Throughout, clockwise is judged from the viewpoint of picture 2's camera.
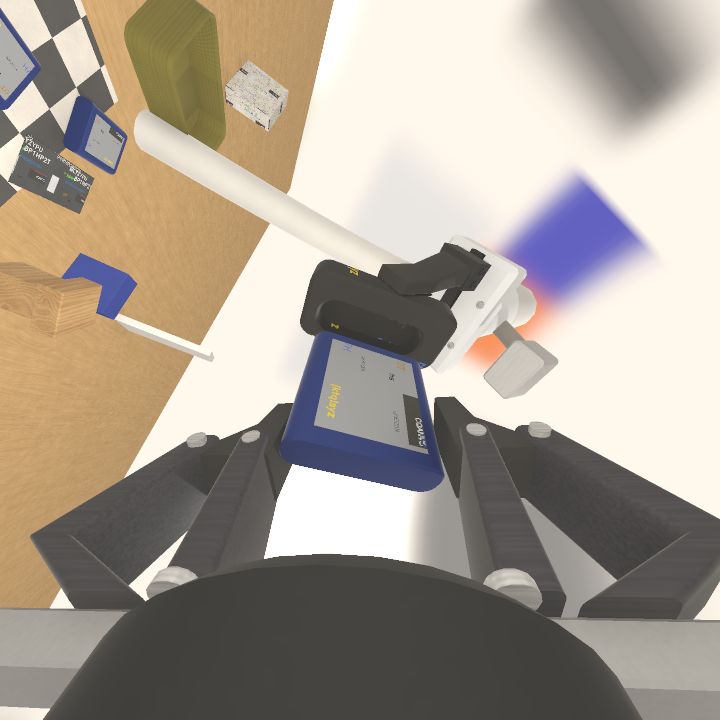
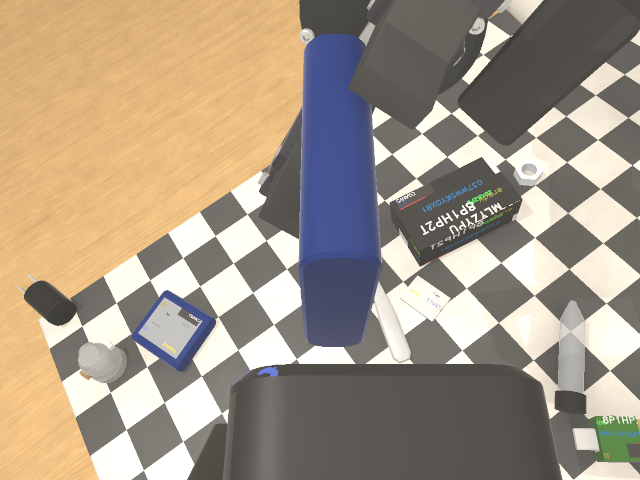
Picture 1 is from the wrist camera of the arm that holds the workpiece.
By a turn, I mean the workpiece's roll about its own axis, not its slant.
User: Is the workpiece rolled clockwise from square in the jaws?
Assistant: No
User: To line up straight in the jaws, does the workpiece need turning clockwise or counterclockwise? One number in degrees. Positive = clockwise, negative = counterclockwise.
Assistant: 25.0
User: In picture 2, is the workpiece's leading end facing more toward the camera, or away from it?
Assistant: Toward
